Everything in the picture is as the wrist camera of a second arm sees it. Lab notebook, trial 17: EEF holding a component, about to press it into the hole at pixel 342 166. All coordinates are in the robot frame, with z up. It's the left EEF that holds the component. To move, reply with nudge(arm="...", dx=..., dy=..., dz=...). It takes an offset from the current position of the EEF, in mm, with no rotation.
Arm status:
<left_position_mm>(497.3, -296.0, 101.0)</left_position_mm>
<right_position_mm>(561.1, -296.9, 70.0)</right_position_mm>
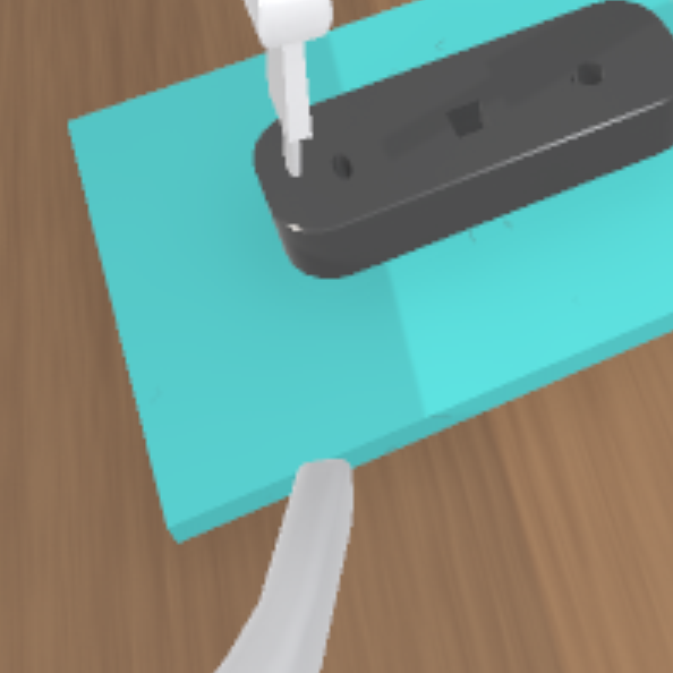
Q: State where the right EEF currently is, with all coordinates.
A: (561.1, -296.9, 70.0)
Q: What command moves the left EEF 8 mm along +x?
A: nudge(arm="left", dx=8.0, dy=0.0, dz=0.0)
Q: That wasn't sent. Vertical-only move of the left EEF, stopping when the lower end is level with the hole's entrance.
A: nudge(arm="left", dx=0.0, dy=0.0, dz=-8.0)
